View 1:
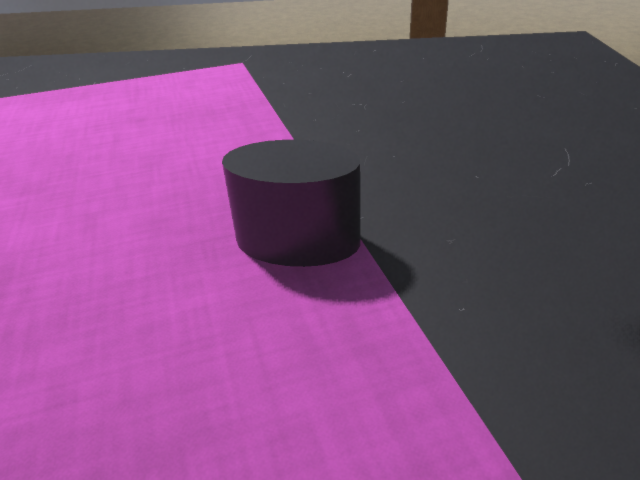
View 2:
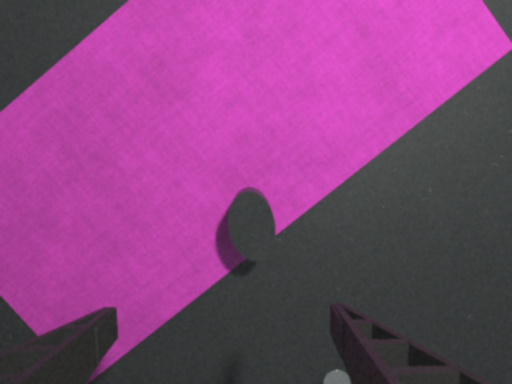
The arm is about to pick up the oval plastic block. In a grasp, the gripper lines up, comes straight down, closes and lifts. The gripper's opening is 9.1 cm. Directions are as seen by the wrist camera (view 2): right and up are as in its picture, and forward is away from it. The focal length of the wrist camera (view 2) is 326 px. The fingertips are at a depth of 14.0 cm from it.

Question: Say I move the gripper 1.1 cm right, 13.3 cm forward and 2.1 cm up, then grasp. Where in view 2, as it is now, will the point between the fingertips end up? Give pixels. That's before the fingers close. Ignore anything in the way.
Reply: (252, 232)

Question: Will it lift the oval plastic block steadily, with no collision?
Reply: Yes

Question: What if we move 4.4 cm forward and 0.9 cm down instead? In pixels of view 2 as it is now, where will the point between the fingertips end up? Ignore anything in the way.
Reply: (231, 305)

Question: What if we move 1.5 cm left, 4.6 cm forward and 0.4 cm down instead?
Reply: (206, 296)

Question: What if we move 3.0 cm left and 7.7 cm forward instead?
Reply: (189, 274)
